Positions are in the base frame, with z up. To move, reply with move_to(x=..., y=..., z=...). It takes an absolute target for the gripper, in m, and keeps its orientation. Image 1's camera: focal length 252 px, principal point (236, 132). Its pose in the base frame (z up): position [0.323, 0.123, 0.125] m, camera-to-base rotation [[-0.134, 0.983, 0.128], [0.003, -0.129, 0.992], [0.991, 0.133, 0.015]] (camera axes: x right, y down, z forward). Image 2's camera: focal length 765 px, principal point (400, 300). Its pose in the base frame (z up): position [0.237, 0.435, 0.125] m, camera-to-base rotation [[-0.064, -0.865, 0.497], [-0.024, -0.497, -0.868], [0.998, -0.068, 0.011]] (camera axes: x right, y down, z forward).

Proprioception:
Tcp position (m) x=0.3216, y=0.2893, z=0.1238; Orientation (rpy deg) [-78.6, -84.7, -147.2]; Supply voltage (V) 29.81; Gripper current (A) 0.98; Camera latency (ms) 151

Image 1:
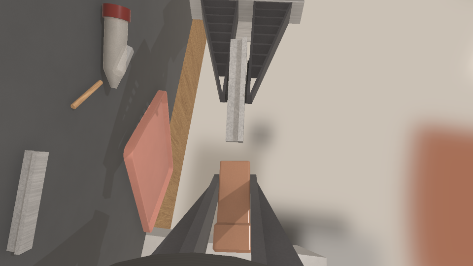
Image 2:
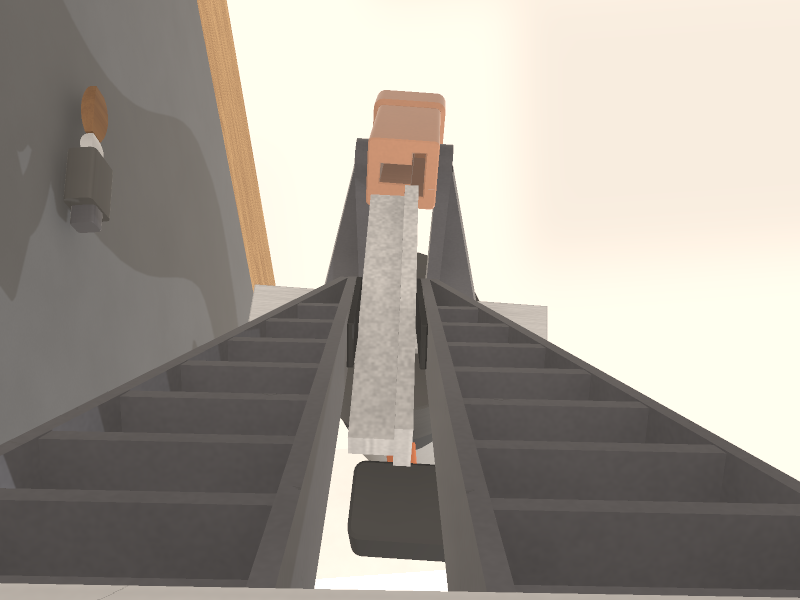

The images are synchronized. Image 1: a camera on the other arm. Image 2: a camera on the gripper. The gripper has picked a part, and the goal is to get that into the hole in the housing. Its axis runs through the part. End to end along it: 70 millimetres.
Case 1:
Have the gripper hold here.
move_to(x=0.3216, y=0.2893, z=0.1238)
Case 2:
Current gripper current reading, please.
0.98 A
